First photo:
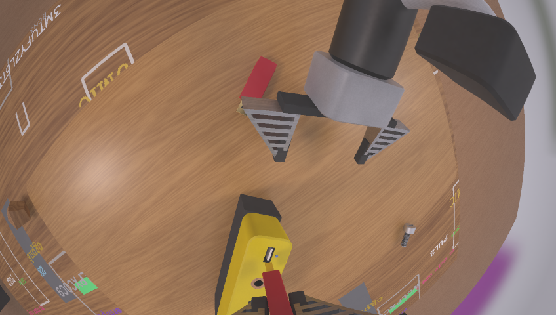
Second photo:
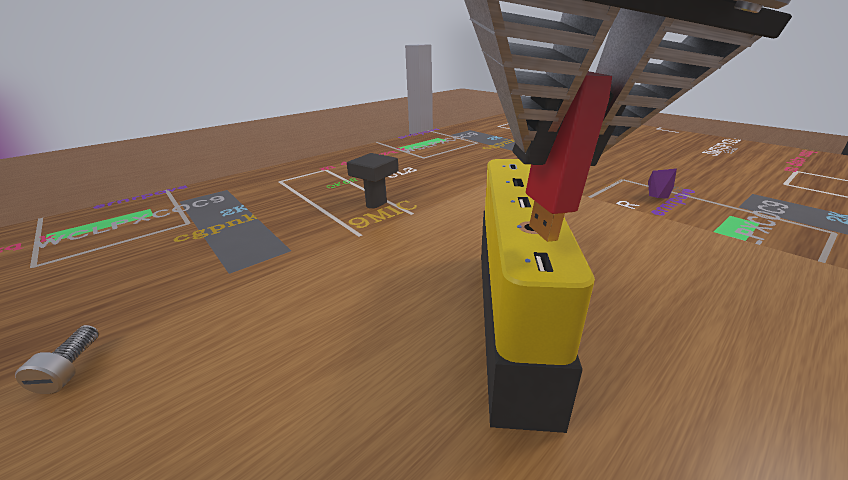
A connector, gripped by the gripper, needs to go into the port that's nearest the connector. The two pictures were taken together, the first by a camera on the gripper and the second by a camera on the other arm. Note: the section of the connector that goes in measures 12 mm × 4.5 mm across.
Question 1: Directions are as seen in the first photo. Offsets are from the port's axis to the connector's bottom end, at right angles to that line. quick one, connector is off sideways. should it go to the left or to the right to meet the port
to the right

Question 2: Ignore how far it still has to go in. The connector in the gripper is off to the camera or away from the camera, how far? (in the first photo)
Away from the camera, 5.0 mm.

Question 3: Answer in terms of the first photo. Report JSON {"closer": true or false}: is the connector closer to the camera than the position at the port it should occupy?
{"closer": false}

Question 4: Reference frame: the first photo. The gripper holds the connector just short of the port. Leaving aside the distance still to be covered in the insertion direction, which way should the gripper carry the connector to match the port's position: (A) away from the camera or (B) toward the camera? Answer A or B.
B

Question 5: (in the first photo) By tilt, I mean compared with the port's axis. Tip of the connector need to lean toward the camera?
Yes

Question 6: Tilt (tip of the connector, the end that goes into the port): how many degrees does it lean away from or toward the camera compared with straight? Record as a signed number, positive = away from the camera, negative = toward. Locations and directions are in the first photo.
3°

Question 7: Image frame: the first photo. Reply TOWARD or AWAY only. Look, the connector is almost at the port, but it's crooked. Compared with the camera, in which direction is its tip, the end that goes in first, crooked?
AWAY

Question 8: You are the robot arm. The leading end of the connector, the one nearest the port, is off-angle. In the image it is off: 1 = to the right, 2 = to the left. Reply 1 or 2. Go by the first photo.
1

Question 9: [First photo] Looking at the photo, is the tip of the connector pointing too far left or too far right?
It's pointing too far right.

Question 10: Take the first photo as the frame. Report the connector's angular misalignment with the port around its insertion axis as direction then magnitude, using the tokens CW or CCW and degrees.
CCW 23
